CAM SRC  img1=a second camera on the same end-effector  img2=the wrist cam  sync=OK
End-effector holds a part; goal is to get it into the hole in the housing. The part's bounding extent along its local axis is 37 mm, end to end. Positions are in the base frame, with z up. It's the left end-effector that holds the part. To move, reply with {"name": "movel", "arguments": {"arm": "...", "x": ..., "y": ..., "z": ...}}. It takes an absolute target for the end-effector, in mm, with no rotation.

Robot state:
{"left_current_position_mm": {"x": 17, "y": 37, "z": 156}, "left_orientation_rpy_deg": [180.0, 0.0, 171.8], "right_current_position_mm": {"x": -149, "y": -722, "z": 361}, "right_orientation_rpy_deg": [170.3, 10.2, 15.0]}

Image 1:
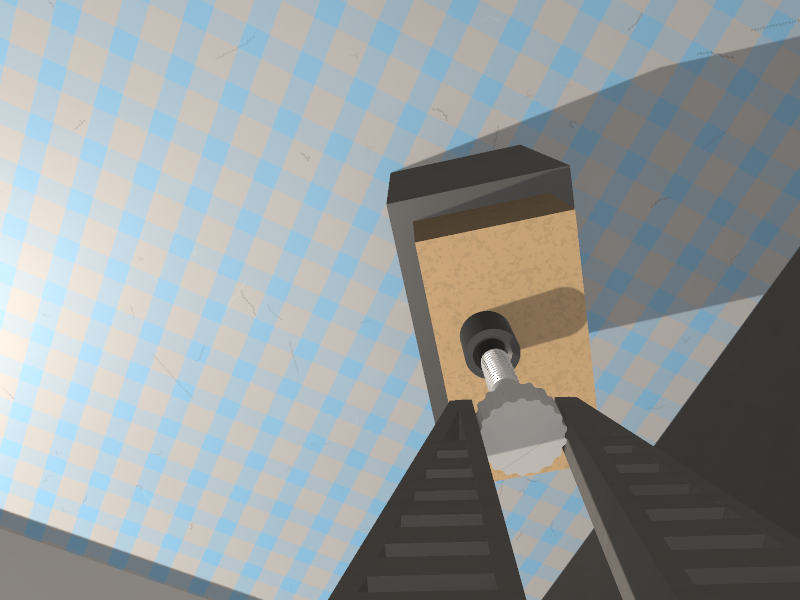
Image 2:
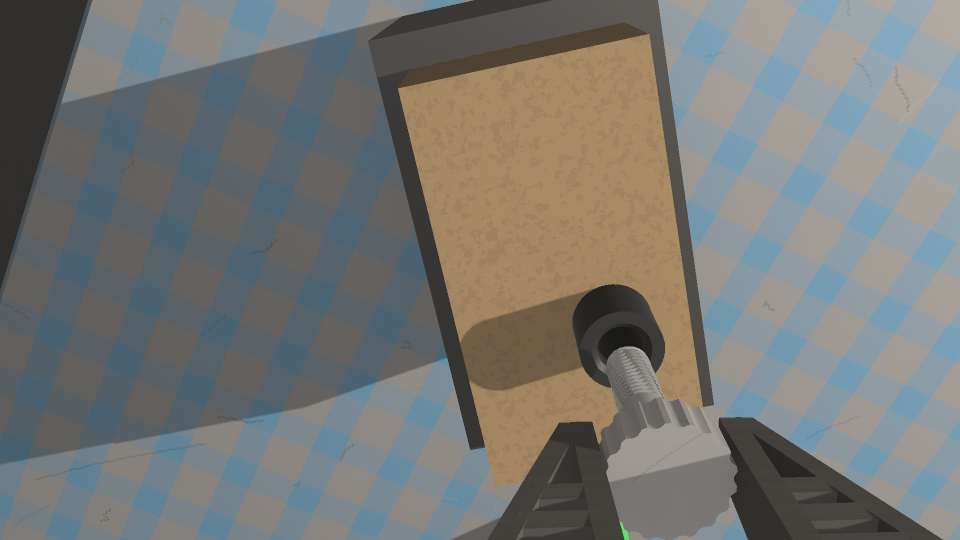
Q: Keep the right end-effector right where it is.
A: {"name": "movel", "arguments": {"arm": "right", "x": -149, "y": -722, "z": 361}}
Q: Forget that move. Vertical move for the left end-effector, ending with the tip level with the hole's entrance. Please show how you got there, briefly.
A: Now at {"x": 17, "y": 37, "z": 156}
Move by {"x": 0, "y": 0, "z": -5}
x: 17 + 0 = 17
y: 37 + 0 = 37
z: 156 - 5 = 151
Answer: {"name": "movel", "arguments": {"arm": "left", "x": 17, "y": 37, "z": 151}}
